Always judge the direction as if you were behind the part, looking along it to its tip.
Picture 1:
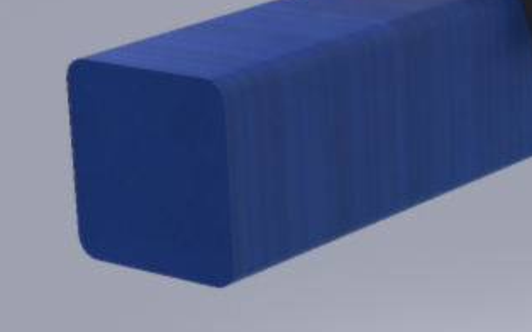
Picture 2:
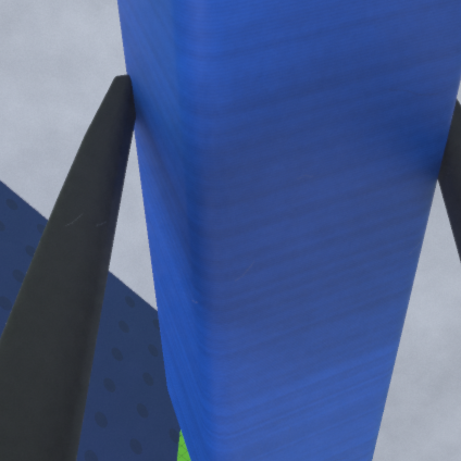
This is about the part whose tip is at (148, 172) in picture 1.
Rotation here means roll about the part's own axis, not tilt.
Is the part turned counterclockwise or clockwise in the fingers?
counterclockwise
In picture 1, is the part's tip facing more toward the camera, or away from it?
toward
